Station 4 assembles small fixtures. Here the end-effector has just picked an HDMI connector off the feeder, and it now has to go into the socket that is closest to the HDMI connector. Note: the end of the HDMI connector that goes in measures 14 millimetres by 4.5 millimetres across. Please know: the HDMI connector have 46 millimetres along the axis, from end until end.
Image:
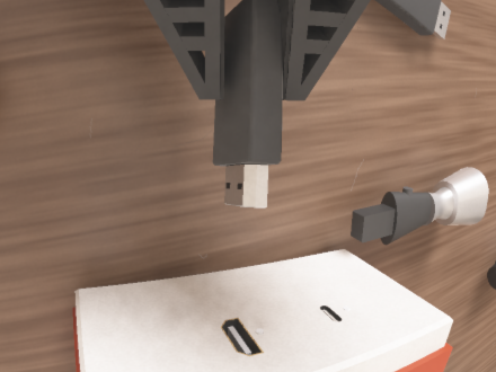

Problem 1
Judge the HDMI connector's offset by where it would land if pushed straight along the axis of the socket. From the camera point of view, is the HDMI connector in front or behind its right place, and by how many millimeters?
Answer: Behind, 5.9 mm
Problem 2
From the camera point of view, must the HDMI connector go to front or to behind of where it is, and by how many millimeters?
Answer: To front, 5.9 mm
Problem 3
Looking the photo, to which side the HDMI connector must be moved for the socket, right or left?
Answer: Right
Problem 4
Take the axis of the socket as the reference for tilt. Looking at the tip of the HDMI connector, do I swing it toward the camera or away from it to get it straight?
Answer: Away
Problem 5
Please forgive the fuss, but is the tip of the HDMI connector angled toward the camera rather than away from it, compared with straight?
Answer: Yes
